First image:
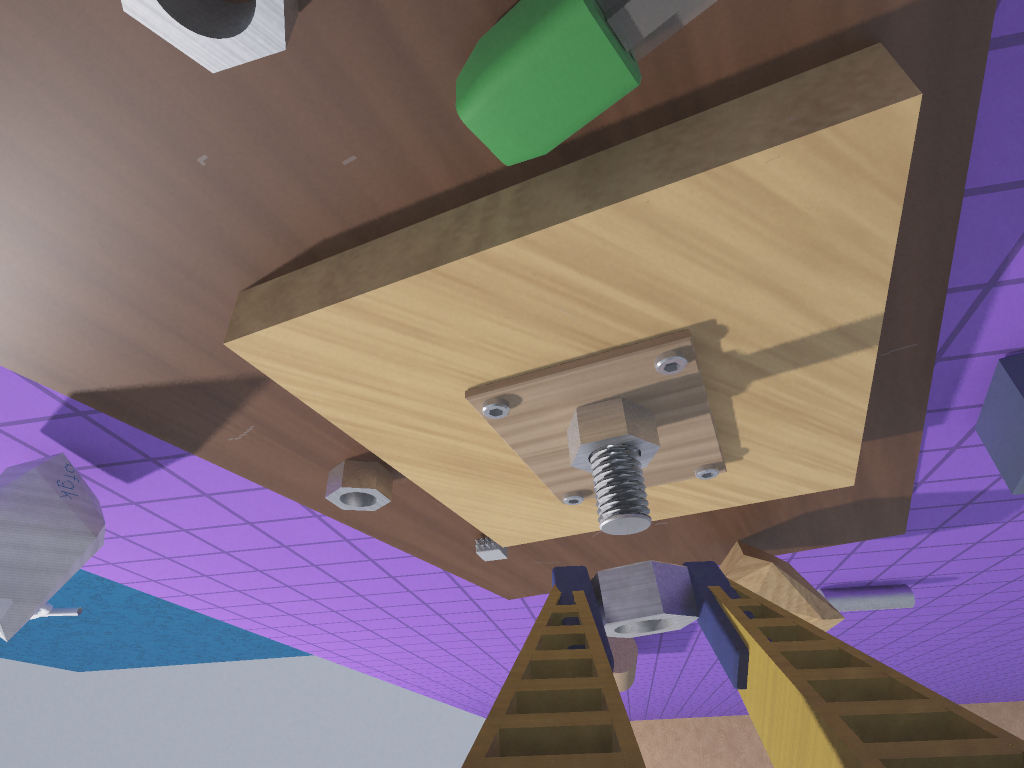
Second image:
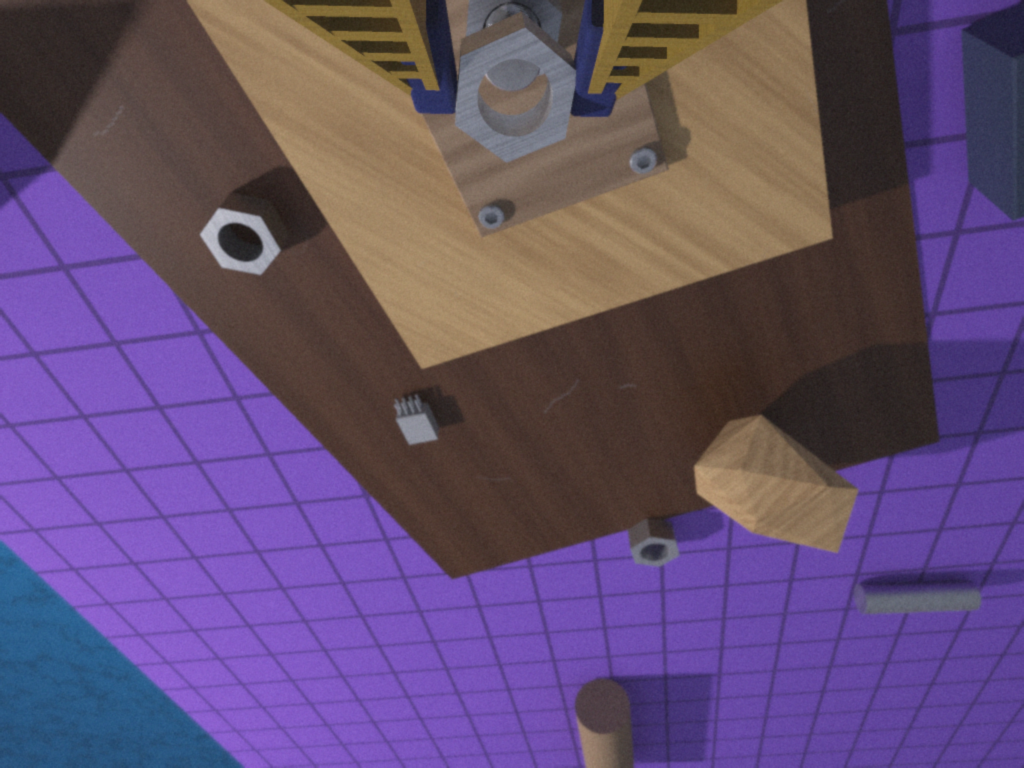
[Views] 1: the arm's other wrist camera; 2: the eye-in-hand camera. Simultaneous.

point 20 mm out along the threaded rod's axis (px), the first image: (640, 620)
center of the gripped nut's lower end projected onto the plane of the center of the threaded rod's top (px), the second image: (512, 60)
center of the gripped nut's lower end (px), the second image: (512, 79)
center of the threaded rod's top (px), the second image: (511, 60)
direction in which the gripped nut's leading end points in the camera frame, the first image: [-0.09, -0.82, 0.56]
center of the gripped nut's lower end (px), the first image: (634, 576)
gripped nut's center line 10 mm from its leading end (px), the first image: (645, 625)
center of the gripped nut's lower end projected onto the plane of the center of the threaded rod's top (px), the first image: (626, 526)
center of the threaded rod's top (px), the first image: (625, 526)
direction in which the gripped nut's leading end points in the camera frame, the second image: [-0.05, -0.66, 0.75]
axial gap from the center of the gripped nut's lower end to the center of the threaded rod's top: 11.0 mm
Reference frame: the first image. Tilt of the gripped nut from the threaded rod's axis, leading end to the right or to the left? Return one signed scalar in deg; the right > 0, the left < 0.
-3
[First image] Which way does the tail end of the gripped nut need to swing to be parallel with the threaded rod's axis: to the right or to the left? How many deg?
3 deg left
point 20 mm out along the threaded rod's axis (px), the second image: (510, 96)
